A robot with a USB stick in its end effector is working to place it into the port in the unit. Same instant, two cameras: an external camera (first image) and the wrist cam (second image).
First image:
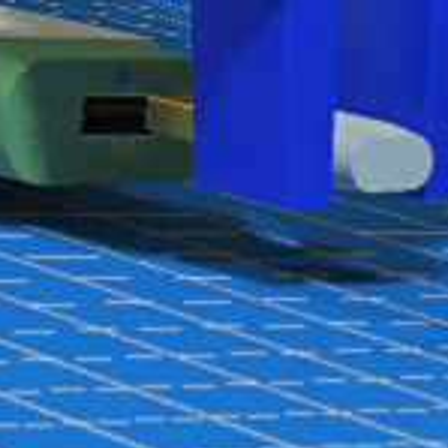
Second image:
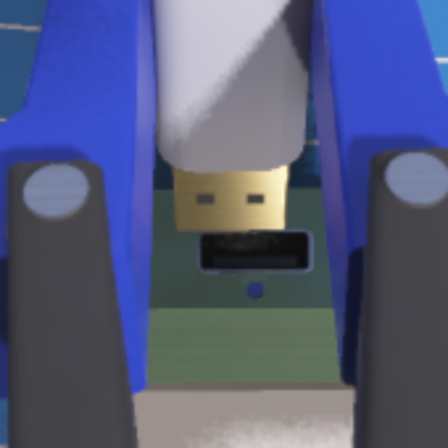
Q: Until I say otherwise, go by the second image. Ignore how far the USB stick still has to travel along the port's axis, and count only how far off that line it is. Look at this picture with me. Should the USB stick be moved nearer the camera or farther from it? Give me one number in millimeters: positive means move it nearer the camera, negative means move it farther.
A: -1.9 mm

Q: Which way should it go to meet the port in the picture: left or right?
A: Right

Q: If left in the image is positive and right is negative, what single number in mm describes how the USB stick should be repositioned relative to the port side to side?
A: -2.7 mm

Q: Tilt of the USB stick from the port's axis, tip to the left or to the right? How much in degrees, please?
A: left, 2 deg

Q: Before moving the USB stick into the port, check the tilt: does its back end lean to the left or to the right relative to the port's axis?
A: right
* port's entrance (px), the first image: [119, 115]
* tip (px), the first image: [181, 111]
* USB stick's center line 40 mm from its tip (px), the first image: [375, 159]
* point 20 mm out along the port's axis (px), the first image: [215, 138]
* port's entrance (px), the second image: [254, 251]
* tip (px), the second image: [229, 214]
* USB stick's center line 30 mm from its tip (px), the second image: [231, 19]
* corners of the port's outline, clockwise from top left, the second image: [201, 232], [308, 232], [310, 269], [199, 270]
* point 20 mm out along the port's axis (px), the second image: [252, 138]
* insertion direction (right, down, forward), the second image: [0.02, 0.75, 0.66]
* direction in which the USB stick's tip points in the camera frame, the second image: [-0.01, 0.76, 0.66]
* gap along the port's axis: 9.5 mm
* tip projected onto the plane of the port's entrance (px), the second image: [231, 265]
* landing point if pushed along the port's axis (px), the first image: [136, 101]

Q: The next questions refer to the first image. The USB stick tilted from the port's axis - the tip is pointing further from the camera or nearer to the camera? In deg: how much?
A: further, 2 deg
